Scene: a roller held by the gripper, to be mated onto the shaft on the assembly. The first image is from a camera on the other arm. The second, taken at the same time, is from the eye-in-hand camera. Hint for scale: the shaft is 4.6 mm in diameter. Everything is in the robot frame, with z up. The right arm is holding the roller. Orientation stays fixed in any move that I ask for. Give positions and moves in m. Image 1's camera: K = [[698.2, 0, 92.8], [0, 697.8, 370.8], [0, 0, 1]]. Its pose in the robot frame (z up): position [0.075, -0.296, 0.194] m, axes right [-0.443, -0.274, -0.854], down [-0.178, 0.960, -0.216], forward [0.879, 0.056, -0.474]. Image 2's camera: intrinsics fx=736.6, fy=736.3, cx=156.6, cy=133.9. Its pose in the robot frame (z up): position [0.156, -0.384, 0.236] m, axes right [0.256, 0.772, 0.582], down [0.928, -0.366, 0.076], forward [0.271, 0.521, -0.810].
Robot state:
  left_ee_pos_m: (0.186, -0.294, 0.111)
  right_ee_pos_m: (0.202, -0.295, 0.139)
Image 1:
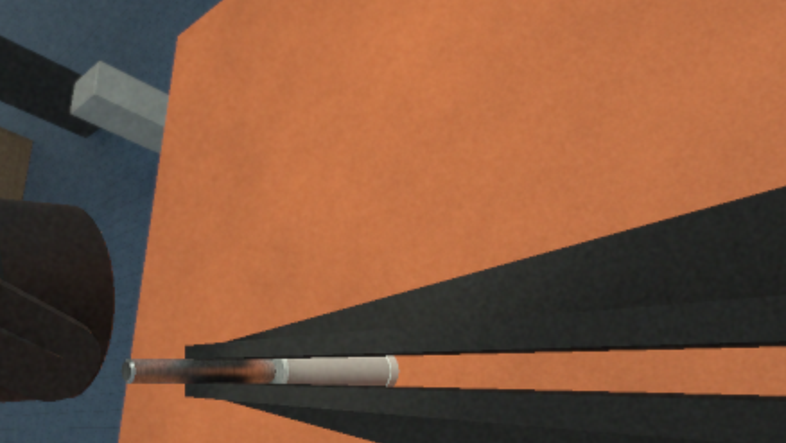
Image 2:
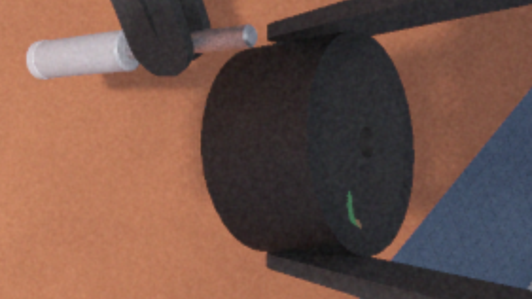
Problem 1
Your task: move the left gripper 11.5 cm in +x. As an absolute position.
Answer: (0.301, -0.294, 0.111)
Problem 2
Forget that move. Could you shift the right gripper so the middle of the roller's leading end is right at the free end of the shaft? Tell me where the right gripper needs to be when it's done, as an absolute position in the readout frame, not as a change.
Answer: (0.183, -0.286, 0.133)
